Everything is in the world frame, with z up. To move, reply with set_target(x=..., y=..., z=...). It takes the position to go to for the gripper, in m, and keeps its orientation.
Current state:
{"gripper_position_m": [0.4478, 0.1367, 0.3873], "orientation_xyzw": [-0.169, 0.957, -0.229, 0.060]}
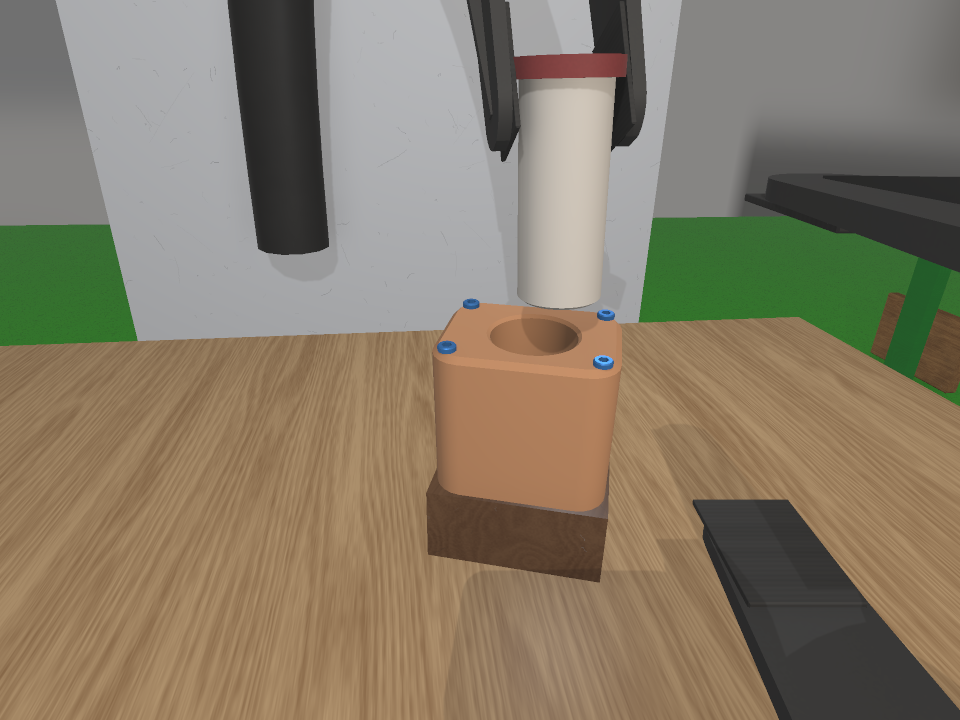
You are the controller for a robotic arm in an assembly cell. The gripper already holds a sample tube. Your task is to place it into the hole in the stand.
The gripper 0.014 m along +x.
set_target(x=0.4618, y=0.1367, z=0.3873)
